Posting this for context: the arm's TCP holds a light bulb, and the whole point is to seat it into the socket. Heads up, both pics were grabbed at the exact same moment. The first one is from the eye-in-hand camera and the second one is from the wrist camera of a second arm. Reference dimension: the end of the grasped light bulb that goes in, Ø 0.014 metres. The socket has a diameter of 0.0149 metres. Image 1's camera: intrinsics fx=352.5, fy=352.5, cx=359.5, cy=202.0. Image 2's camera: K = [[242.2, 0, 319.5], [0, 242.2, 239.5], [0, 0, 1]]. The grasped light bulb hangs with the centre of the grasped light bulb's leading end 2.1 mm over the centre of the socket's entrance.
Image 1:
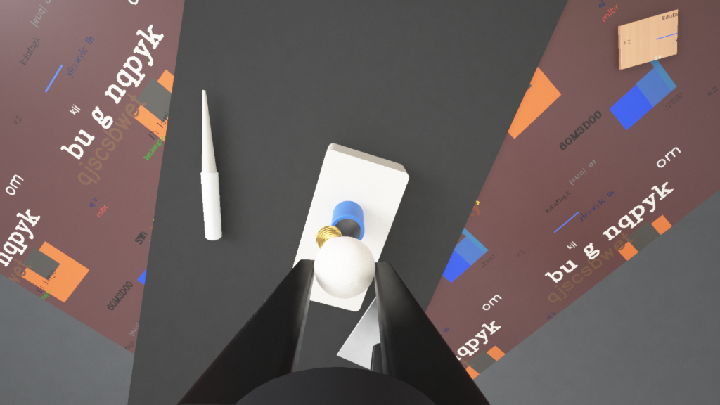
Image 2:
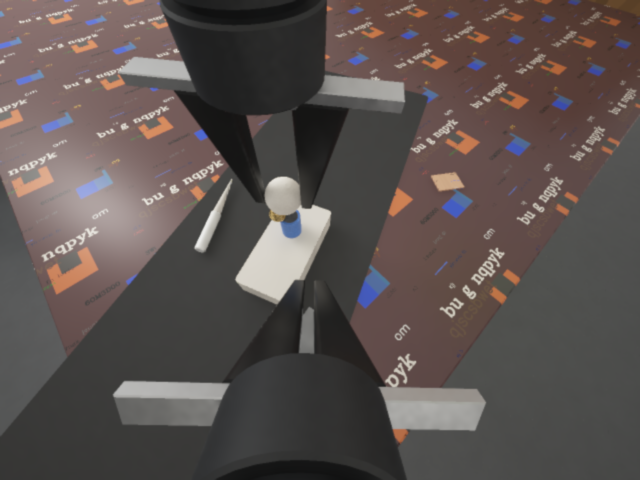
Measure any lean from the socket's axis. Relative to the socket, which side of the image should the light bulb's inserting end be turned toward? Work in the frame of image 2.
Right
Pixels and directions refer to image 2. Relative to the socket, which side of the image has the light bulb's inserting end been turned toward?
Left
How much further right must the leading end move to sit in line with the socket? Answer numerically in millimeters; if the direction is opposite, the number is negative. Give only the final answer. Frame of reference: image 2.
10
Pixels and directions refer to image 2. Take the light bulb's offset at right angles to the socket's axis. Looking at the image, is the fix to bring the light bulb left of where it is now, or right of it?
The fix is to bring it right.
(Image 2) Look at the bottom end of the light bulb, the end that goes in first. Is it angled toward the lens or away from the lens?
away
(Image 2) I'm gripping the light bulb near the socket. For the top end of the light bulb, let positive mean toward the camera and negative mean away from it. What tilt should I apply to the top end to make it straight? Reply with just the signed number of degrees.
-9.6
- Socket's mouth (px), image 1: (347, 231)
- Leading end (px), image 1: (328, 236)
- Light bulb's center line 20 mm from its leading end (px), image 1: (338, 255)
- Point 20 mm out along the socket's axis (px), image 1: (346, 247)
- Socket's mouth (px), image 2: (289, 215)
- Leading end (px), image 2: (277, 215)
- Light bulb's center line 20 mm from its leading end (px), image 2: (281, 203)
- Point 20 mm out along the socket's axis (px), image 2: (287, 201)
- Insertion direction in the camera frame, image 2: [-0.02, 0.48, 0.87]
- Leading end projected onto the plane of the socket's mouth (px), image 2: (277, 216)
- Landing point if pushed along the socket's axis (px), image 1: (328, 234)
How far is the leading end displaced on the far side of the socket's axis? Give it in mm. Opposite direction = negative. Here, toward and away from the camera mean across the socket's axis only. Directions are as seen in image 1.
3
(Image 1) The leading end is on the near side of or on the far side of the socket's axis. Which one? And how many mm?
Far side, 3 mm
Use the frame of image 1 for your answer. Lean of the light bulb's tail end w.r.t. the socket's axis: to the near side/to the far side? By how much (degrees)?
Far side, 1.9°
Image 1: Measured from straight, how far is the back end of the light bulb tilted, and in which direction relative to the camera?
1.9°, away from the camera
